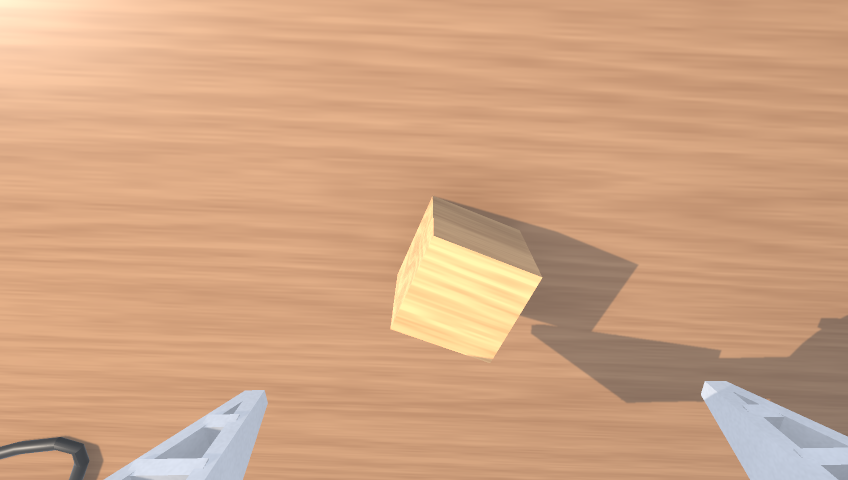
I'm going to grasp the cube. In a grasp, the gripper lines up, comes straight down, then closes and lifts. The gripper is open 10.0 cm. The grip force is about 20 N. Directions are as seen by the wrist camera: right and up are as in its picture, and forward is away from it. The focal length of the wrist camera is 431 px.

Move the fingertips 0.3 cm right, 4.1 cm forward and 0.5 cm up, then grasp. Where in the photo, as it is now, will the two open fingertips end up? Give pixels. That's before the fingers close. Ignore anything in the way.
(322, 336) and (630, 329)

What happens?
It slips out as the fingers close.
